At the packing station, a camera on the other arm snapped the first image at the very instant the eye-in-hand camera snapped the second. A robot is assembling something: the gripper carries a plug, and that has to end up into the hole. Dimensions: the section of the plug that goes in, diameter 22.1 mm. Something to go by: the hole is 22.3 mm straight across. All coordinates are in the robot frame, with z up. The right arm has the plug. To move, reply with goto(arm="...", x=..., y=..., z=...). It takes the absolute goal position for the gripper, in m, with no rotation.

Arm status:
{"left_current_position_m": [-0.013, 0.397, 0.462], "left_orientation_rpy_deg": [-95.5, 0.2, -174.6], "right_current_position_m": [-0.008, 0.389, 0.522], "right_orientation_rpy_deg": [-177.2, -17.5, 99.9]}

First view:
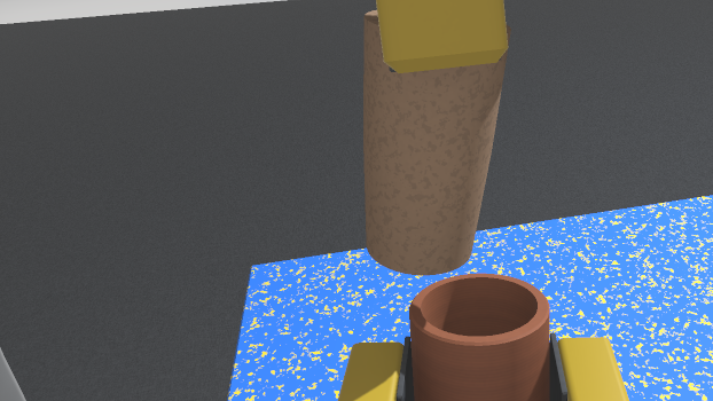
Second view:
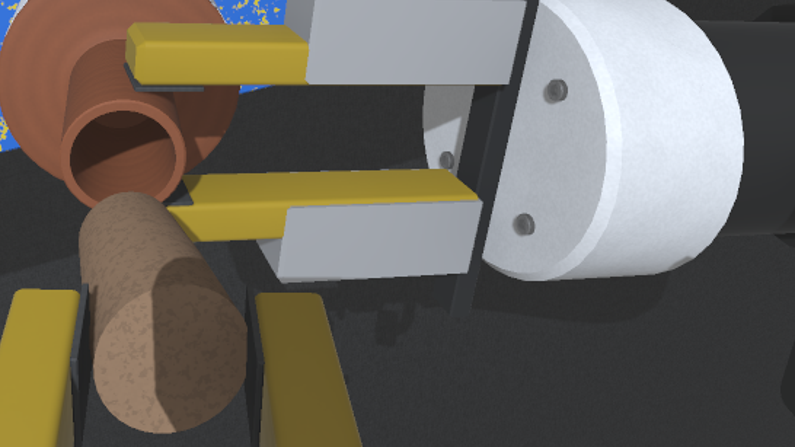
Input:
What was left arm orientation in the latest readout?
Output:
[-95.5, 0.2, -174.6]
